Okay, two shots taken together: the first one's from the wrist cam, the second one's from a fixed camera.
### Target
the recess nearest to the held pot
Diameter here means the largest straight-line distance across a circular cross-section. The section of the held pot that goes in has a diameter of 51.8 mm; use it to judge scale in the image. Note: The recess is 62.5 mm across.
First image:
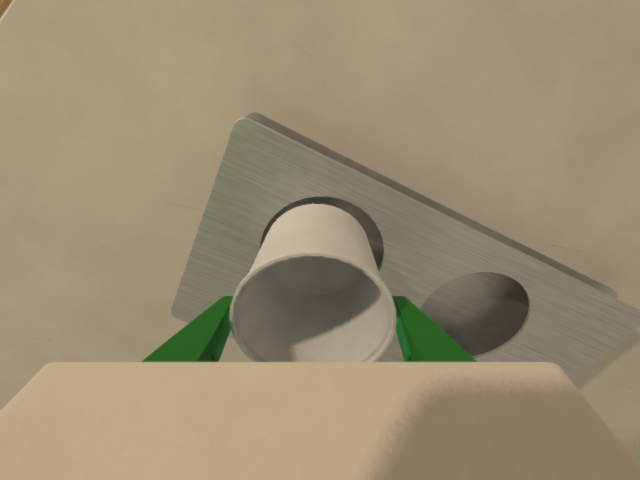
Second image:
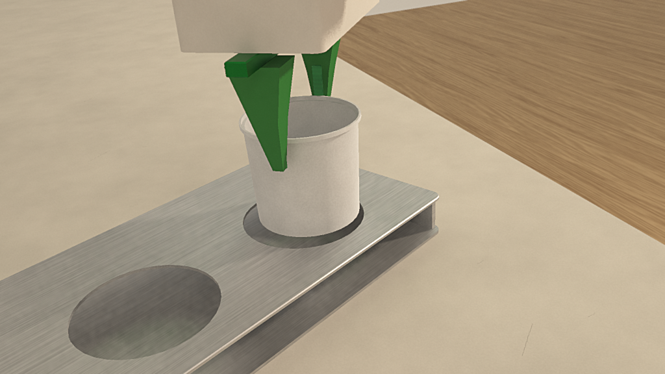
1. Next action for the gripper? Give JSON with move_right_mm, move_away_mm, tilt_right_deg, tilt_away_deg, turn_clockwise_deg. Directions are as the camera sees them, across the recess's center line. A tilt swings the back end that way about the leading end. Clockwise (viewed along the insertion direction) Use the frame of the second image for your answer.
{"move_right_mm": -3.2, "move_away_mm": -1.4, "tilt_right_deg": 0, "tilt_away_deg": 0, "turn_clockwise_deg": 0}
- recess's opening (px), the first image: x=321, y=255
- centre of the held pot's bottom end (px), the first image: x=316, y=252
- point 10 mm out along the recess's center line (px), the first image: x=321, y=265
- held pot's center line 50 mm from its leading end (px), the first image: x=313, y=321
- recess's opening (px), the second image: x=303, y=215
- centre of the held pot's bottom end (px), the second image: x=309, y=210
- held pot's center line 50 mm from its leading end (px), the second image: x=300, y=119
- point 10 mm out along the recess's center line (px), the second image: x=301, y=198
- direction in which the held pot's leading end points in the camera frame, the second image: [0.07, 0.89, 0.45]
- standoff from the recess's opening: 1.9 mm
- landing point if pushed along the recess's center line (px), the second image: x=309, y=213
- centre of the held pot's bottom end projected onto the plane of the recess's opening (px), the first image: x=317, y=250

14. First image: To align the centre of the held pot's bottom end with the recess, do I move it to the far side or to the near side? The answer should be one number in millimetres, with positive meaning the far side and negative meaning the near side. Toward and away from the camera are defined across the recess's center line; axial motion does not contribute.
+2.3
